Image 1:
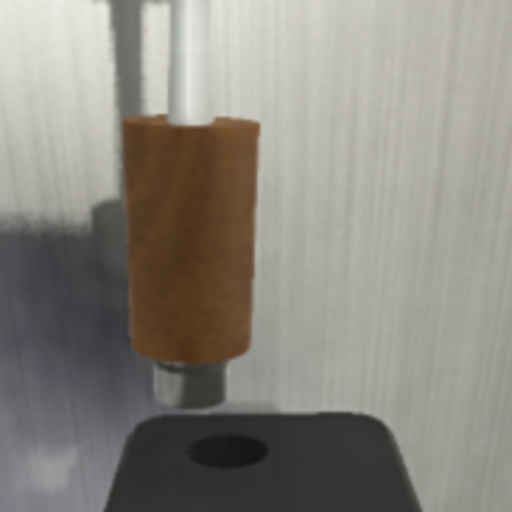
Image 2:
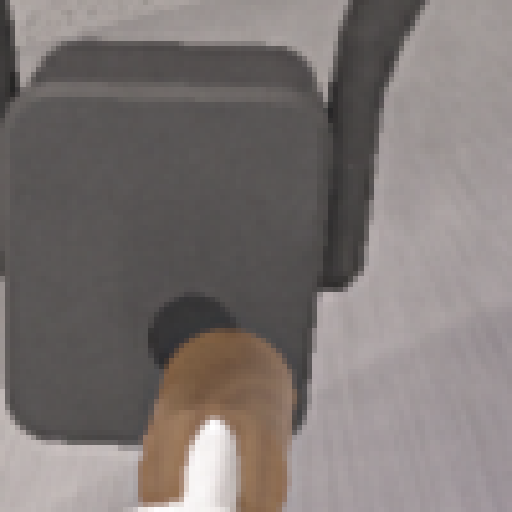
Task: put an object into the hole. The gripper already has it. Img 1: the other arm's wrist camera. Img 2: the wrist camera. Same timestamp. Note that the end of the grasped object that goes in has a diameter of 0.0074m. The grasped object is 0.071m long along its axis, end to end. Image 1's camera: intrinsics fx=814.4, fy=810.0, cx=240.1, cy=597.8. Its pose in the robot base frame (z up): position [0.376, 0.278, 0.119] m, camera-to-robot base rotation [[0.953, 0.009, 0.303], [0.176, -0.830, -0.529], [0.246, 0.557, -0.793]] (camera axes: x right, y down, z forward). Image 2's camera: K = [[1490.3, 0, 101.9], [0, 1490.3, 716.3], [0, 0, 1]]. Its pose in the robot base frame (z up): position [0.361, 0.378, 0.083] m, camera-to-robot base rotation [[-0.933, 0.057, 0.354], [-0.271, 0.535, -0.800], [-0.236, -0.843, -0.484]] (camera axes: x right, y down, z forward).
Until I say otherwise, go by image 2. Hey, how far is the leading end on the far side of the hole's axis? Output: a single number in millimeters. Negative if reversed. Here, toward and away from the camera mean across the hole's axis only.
1.7

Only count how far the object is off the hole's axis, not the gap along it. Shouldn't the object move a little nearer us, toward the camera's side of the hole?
Yes
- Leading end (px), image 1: (191, 396)
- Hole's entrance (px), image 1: (227, 450)
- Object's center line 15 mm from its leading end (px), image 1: (191, 236)
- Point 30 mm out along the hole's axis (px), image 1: (218, 110)
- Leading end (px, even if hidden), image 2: (230, 378)
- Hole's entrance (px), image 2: (193, 339)
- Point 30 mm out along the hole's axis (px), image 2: (182, 465)
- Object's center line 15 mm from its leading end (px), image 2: (219, 439)
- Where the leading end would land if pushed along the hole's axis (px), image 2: (230, 359)
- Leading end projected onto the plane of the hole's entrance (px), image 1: (194, 444)

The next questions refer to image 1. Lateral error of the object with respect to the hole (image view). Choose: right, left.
Left
